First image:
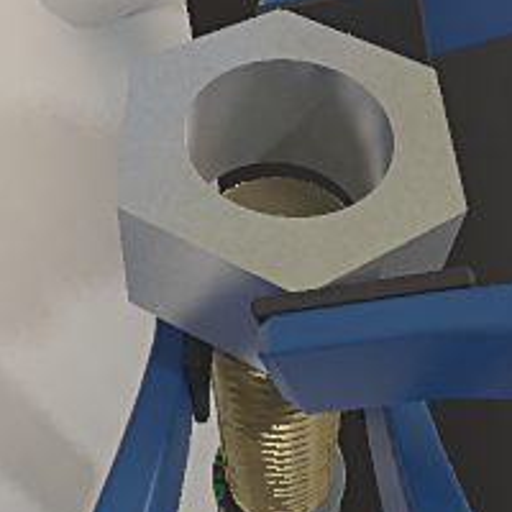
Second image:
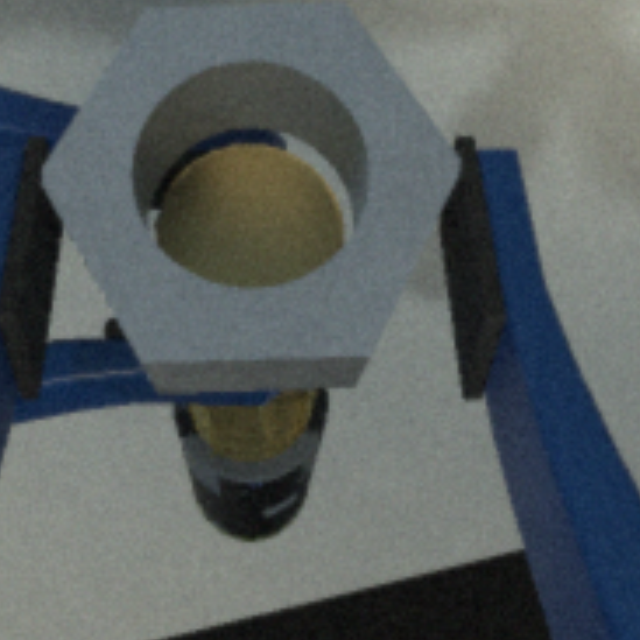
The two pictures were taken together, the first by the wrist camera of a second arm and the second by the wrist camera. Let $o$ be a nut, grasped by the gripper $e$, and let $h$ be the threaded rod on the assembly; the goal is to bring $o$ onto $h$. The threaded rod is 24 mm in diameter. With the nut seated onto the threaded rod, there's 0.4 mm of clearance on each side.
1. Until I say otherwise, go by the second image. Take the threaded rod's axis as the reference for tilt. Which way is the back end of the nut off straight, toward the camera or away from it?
Toward the camera, by 4°.

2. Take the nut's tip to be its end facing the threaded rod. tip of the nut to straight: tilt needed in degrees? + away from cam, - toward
-4°

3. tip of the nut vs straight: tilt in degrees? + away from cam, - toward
+4°
